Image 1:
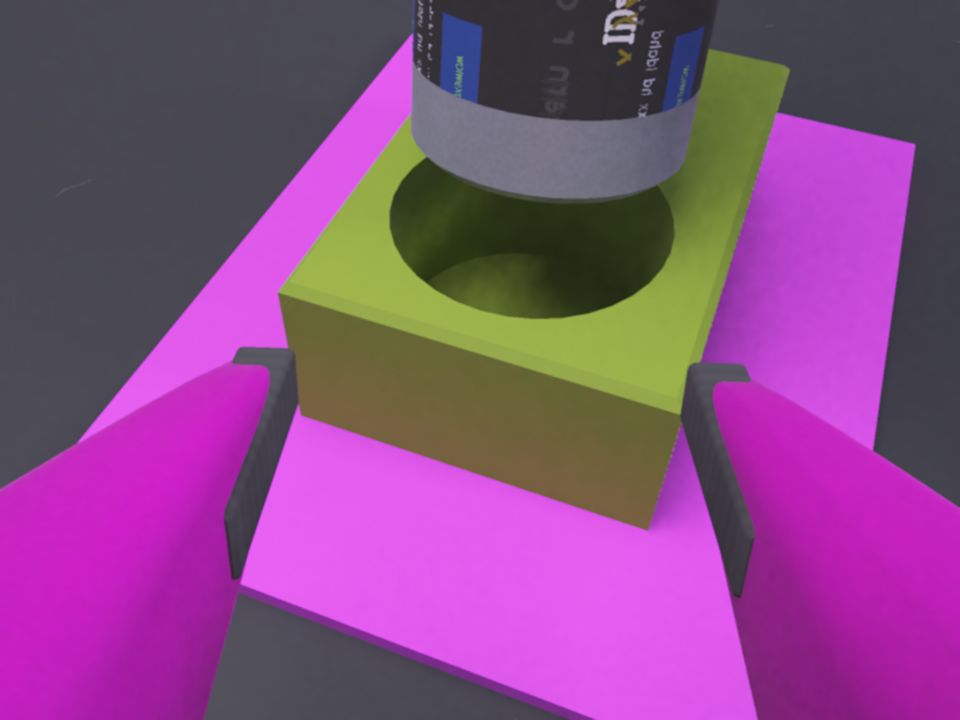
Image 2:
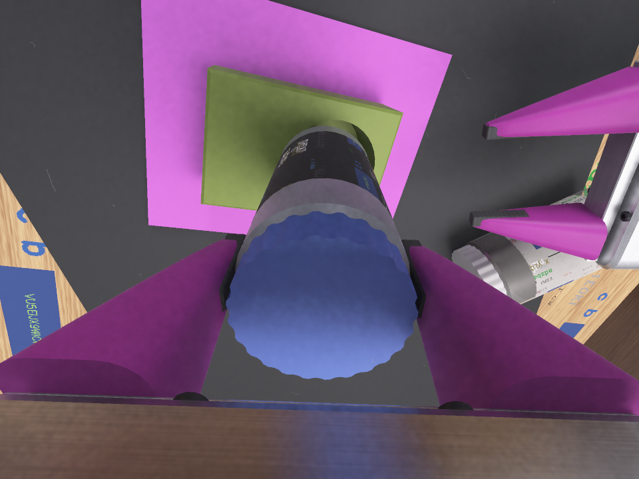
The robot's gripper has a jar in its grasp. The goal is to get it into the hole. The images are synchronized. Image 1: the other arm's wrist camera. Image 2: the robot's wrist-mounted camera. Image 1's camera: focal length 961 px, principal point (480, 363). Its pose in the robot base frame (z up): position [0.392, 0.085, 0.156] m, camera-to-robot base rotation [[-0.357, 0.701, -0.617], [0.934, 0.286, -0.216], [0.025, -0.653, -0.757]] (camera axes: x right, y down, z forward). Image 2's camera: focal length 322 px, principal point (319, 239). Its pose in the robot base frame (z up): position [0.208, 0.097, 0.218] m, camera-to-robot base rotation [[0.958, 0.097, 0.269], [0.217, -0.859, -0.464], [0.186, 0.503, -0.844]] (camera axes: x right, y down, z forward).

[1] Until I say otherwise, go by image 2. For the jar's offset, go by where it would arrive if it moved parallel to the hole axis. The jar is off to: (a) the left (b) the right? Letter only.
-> a
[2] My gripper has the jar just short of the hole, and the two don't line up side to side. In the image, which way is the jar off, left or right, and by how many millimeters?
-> Left, 7 mm
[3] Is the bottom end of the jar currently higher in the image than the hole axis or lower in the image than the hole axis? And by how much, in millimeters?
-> higher, 1 mm
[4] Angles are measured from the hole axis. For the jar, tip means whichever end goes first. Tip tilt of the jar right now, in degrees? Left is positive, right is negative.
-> -12°
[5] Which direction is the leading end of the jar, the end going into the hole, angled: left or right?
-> right
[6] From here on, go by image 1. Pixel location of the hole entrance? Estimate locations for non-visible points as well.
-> (531, 215)
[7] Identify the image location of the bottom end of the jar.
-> (547, 143)
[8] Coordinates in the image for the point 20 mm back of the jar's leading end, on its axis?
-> (560, 31)
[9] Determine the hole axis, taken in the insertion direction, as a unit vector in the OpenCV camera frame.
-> [-0.02, 0.65, 0.76]
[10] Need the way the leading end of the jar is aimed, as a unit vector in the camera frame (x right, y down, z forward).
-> [-0.06, 0.79, 0.61]
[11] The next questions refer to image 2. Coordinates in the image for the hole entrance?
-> (331, 166)
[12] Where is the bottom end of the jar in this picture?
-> (323, 171)
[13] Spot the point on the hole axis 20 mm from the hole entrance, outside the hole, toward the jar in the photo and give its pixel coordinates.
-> (340, 178)
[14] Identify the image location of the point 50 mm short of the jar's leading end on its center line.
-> (323, 210)
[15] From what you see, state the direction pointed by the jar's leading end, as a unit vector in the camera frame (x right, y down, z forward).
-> [0.02, -0.50, 0.86]
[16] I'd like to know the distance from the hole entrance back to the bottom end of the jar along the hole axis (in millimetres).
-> 11 mm
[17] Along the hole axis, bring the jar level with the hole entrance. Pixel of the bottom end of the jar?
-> (320, 165)
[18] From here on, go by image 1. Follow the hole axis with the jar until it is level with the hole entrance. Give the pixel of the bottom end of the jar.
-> (542, 192)
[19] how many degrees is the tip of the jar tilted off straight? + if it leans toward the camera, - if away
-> +12°
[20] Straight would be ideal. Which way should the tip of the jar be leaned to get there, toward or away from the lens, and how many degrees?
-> Away from the lens, 12°
